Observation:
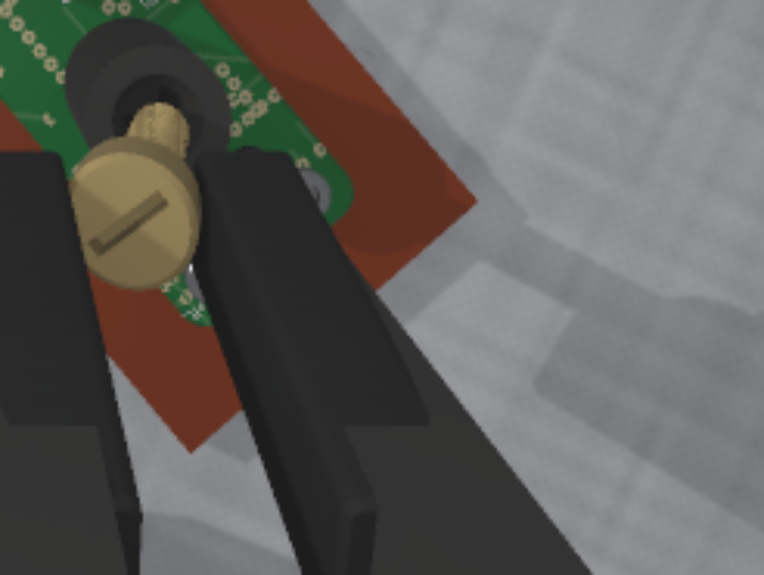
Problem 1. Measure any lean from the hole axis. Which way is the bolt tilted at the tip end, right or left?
Right

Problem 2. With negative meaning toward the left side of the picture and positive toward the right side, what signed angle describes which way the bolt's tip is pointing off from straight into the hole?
+18°

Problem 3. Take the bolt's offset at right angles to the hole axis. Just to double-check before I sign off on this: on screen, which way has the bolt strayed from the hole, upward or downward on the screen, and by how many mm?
Downward, 0.7 mm

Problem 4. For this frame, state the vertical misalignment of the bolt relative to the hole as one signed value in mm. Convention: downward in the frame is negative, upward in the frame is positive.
-0.7 mm

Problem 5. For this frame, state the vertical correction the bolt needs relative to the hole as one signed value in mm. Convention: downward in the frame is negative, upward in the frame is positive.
+0.7 mm
